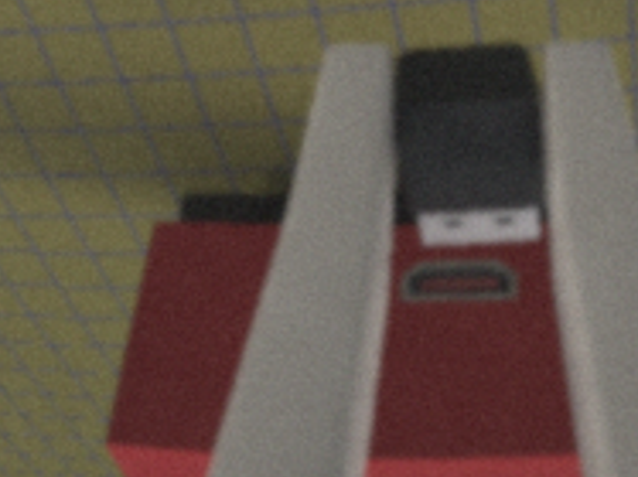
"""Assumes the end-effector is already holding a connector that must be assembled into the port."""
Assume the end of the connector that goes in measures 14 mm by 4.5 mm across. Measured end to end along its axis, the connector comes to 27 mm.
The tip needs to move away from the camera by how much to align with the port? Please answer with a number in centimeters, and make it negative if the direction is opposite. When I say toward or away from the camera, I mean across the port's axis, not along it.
0.9

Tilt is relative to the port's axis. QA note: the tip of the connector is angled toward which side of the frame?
Right

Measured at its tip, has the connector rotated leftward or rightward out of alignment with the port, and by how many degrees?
Rightward, 3°

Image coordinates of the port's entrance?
[459, 280]

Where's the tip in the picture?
[481, 228]

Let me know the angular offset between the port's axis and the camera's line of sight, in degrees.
35

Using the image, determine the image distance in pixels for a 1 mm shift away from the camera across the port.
5.5

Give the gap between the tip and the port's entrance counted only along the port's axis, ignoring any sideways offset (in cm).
2.4

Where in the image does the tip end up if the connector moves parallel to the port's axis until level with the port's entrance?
[485, 331]

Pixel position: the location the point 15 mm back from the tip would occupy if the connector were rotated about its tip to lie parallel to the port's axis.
[478, 150]

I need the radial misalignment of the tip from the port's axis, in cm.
1.0
